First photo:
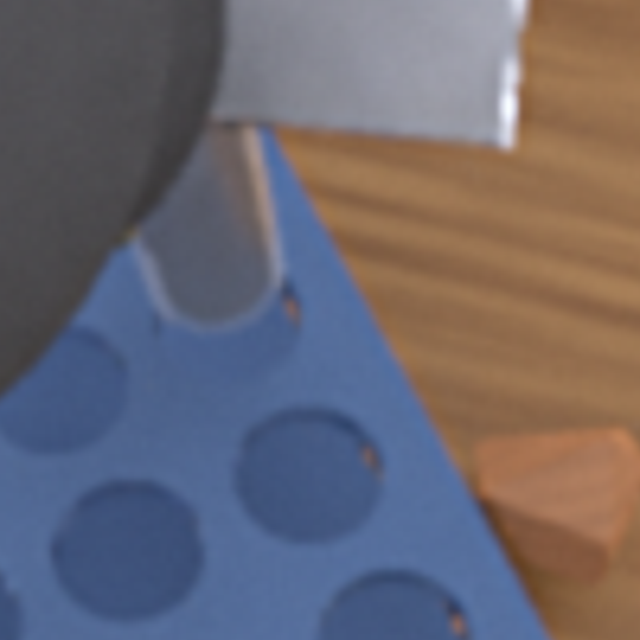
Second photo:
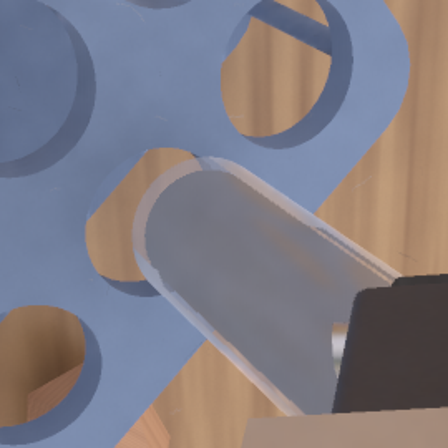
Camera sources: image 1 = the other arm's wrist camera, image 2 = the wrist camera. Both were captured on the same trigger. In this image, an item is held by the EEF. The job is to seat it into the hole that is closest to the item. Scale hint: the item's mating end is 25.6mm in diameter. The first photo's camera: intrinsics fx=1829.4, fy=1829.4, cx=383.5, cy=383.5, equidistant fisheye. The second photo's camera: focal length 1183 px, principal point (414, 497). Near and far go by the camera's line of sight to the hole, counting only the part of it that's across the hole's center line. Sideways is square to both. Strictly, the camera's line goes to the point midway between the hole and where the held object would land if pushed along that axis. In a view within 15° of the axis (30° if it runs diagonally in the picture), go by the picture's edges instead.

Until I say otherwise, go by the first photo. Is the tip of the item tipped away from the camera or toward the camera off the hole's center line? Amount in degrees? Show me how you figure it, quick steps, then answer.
Tip at (215, 273)
30 mm back along its center line: (194, 198)
If it were straight, that would be at (211, 186)
The difference has a component of 10.5 px toward the camera
At about 4.92 px/mm, that's 10.5 / 4.92 = 2.1 mm
Its tail end leans asin(2.1 / 30) = 4° that way, so its tip points away from the camera
Final answer: Away, 4°
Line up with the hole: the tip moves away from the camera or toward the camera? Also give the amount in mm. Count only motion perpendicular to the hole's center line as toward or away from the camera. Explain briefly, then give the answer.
The first photo: tip at (215, 273), hole at (229, 317)
The second photo: tip at (201, 229), hole at (158, 224)
Let g be the gap along the axis, d the offset away from the first photo's camera, and s the offset to the right in the first photo
s ≈ -2.3 mm
In the first photo it looks 8.3 mm out along the axis: 0.48 g + 0.88 d + 0.01 s = 8.3
In the second photo it looks -3.9 mm across the axis (down is positive): -0.9 d + 0.43 s = -3.9
Solving: g = 11.4 mm, d = 3.2 mm
Final answer: Toward, 3.2 mm
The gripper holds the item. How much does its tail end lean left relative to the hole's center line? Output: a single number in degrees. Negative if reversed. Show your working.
Tip at (215, 273)
30 mm back along its center line: (194, 198)
If it were straight, that would be at (211, 186)
The difference has a component of 17.8 px left
At about 5.83 px/mm, that's 17.8 / 5.83 = 3.1 mm
Its tail end leans asin(3.1 / 30) = 6° that way, so its tip points right
Final answer: 6
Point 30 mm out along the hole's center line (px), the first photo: (226, 236)
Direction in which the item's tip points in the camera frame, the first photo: [0.04, 0.37, 0.93]
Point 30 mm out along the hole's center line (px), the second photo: (245, 292)
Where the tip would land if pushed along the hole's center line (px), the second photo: (169, 205)
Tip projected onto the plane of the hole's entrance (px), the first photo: (216, 303)
